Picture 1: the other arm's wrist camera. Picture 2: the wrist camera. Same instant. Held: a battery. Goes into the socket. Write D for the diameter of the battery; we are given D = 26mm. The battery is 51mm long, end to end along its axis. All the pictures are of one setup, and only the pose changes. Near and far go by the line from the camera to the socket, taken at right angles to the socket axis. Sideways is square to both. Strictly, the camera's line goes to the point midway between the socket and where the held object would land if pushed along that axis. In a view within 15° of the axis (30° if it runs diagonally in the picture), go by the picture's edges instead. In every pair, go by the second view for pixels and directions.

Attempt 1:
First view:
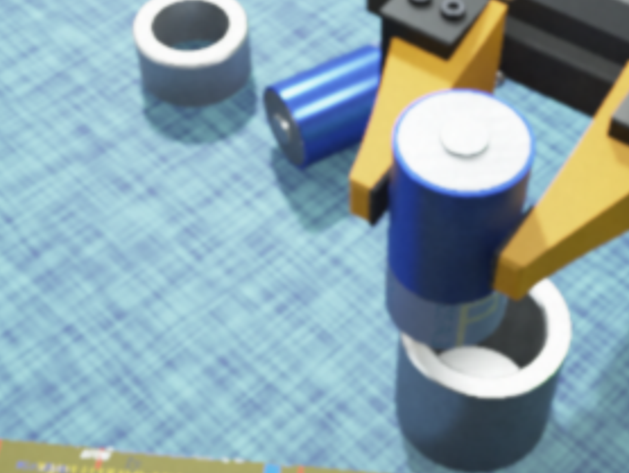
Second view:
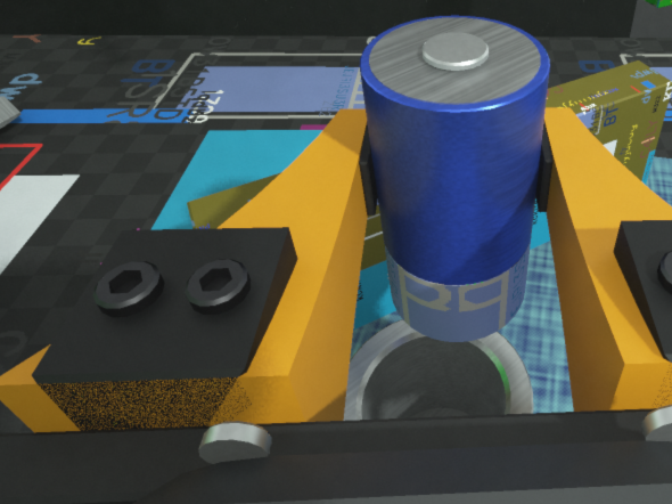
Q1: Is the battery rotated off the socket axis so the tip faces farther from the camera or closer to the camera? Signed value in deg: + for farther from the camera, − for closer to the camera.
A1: 0

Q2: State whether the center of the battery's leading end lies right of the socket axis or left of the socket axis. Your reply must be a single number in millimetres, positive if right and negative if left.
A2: +5.6

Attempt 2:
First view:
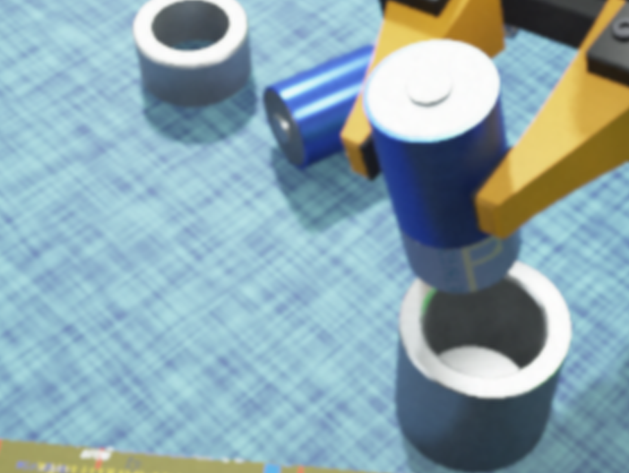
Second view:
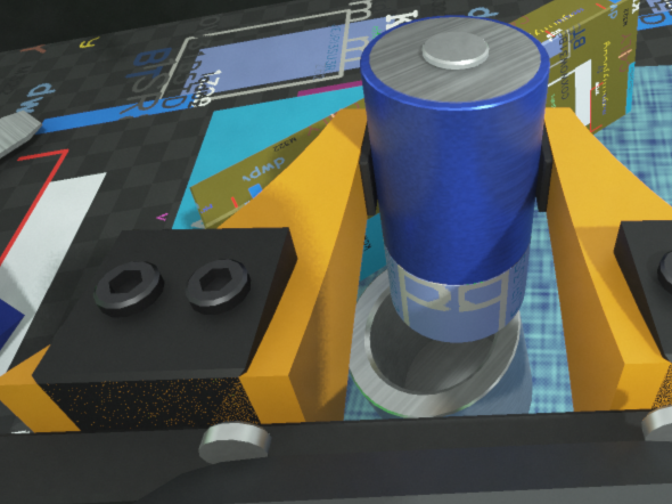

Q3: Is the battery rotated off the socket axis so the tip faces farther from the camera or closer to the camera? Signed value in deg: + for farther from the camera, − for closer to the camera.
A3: -4

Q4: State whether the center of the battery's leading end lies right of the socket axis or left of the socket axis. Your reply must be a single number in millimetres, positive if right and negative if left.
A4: +8.1

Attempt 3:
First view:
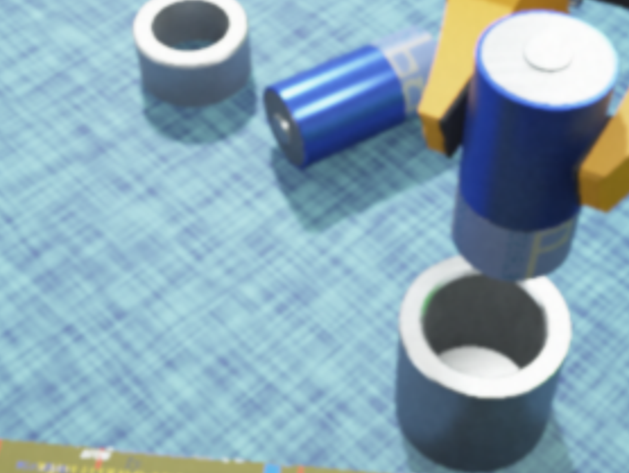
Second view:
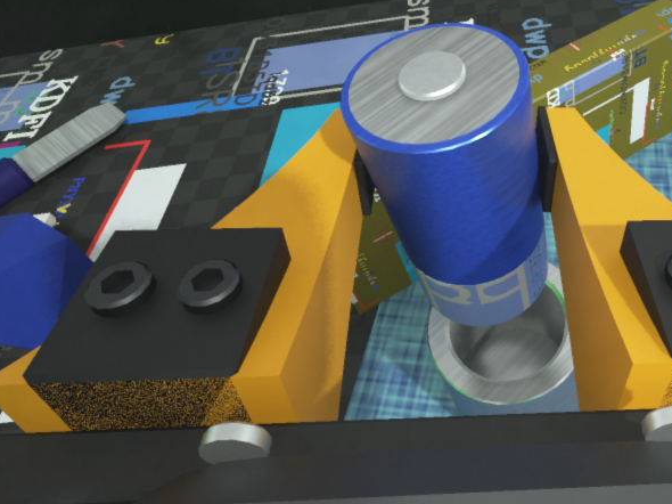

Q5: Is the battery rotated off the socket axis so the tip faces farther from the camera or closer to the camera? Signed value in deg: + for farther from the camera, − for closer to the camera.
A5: +2

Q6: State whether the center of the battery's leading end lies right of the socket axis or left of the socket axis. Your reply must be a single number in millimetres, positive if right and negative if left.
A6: -1.8

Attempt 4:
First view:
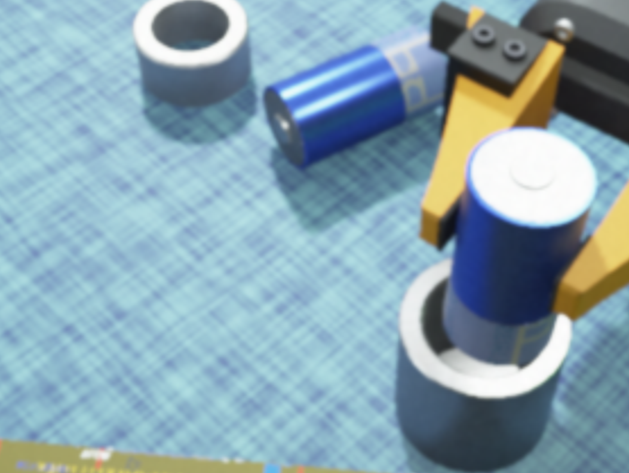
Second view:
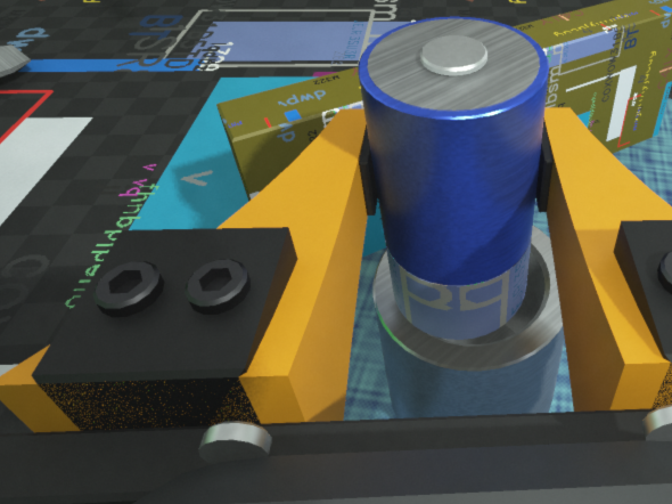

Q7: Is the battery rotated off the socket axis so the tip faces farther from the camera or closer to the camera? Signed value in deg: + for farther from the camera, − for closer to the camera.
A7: +2

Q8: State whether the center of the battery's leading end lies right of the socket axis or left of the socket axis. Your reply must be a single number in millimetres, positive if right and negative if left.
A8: -2.7

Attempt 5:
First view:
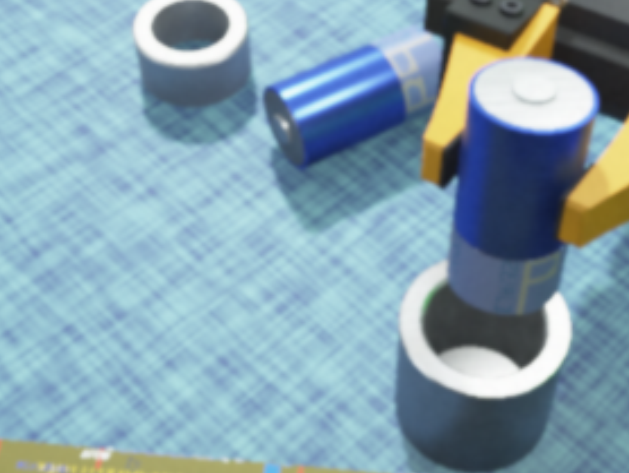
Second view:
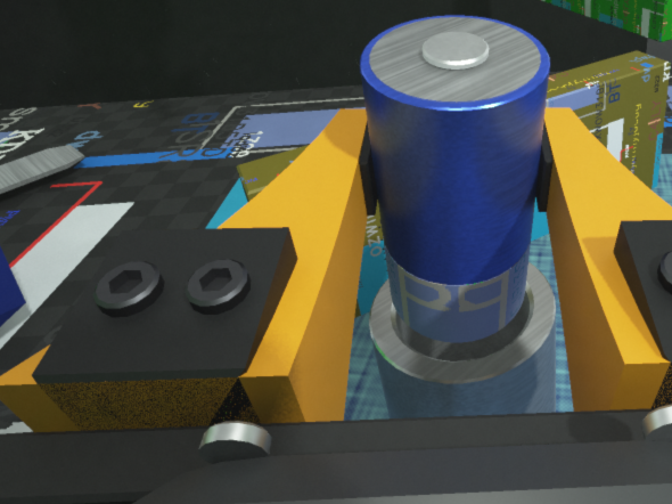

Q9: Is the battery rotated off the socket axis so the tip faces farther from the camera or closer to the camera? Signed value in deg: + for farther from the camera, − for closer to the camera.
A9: +10

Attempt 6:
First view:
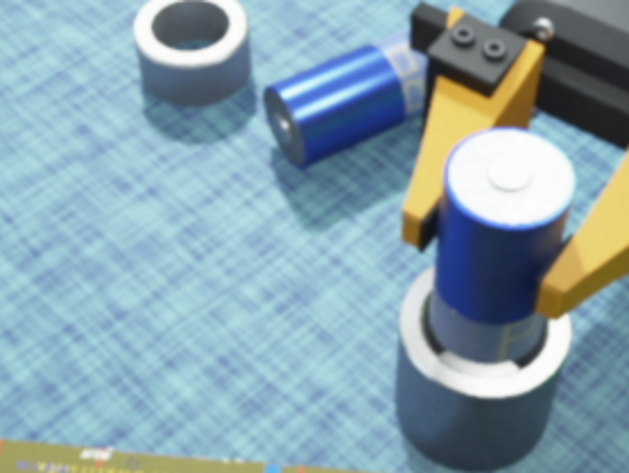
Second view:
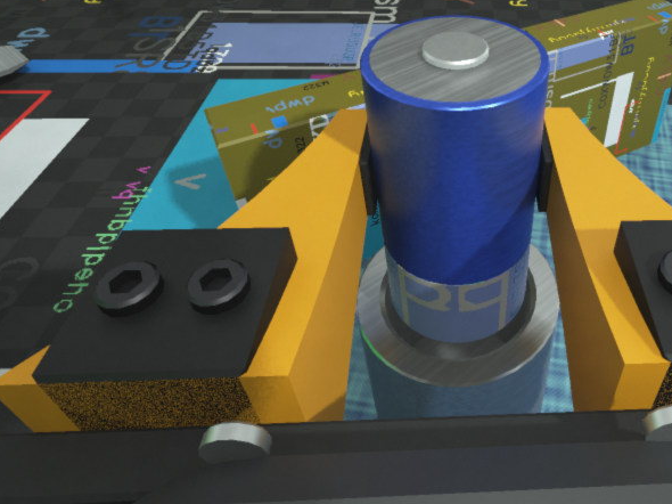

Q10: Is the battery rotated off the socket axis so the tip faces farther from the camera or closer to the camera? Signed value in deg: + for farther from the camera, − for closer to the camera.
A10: 0

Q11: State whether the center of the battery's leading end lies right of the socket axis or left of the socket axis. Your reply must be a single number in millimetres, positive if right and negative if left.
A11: 0.0
